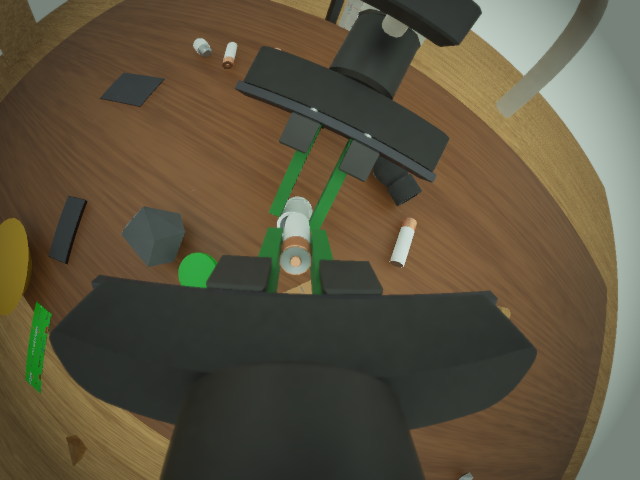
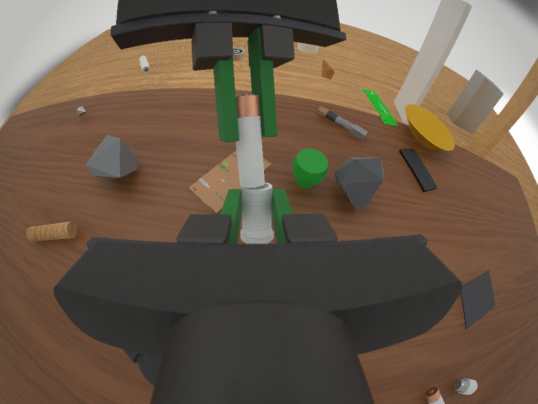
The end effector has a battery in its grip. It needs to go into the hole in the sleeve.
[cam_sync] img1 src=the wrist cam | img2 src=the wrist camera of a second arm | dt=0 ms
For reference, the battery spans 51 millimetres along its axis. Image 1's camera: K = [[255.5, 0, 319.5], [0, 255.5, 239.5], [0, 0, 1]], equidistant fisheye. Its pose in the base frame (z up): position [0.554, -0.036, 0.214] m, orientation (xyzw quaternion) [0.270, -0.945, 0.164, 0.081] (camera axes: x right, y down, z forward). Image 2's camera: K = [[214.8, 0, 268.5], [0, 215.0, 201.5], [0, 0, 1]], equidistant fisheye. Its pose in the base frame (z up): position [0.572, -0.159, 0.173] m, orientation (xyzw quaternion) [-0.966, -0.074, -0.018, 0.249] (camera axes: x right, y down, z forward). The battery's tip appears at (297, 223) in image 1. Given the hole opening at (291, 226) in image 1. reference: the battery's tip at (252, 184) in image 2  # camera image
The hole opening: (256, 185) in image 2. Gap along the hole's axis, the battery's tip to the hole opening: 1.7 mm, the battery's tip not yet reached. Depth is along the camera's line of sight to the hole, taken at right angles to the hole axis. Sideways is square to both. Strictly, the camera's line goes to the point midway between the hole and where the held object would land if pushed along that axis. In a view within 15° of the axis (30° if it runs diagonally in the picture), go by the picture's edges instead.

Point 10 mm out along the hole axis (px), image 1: (289, 232)
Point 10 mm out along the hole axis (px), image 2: (256, 168)
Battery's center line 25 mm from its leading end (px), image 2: (248, 141)
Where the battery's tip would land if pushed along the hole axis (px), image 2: (252, 187)
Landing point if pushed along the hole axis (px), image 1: (297, 222)
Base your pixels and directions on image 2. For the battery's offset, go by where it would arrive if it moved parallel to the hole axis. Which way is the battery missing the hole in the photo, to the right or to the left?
It's missing it to the left.
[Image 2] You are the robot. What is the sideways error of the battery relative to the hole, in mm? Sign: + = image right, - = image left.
-2 mm
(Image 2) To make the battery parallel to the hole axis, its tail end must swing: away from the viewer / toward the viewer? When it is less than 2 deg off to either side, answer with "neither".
Away
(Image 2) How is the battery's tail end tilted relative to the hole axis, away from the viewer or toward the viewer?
Toward
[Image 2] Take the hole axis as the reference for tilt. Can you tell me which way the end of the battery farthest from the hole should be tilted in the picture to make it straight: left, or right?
Right
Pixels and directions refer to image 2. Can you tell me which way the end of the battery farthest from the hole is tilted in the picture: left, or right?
Left
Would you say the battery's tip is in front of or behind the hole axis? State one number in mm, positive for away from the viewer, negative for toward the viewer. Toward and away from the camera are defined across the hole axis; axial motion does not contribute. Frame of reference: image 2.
-4
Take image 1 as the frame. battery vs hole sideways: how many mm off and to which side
3 mm, right
